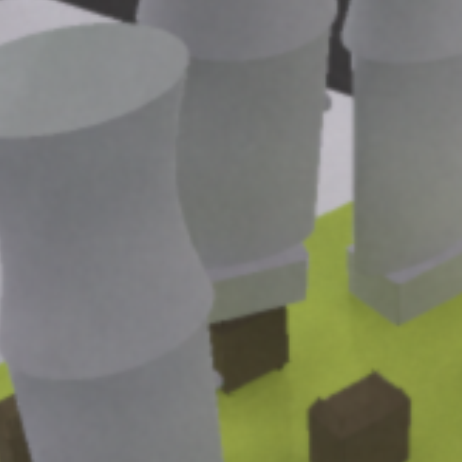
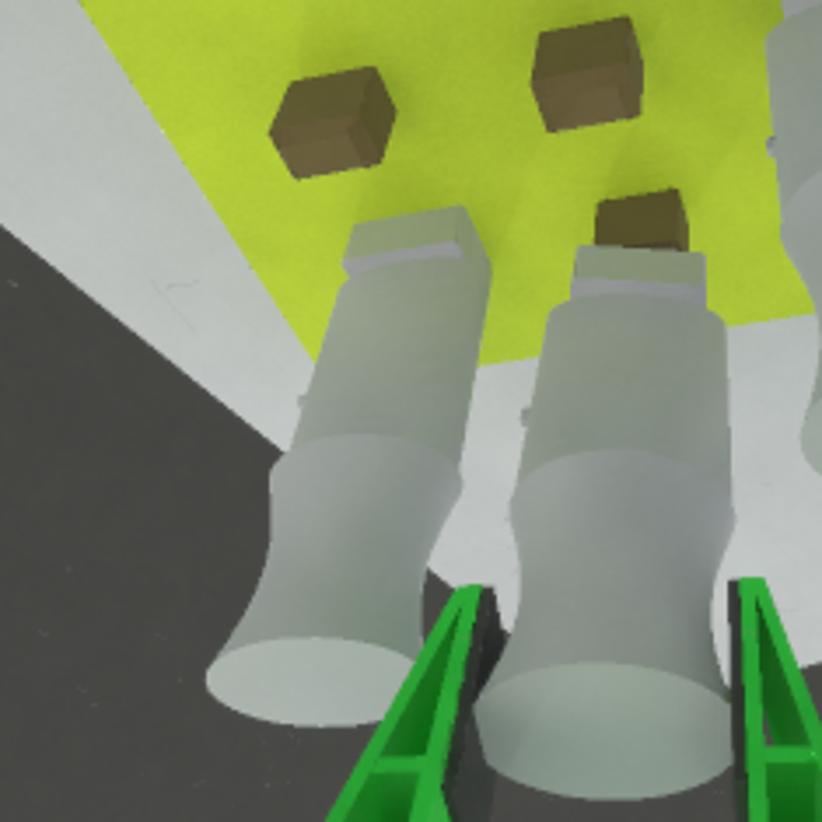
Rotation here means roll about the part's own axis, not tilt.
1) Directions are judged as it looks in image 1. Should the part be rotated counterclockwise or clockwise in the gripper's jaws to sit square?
Counterclockwise
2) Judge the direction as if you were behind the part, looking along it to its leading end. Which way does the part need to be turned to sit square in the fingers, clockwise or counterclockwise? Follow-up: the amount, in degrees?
Counterclockwise, 6 degrees
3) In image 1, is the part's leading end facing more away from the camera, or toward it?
Away
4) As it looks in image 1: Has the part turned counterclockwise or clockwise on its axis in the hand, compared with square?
Clockwise
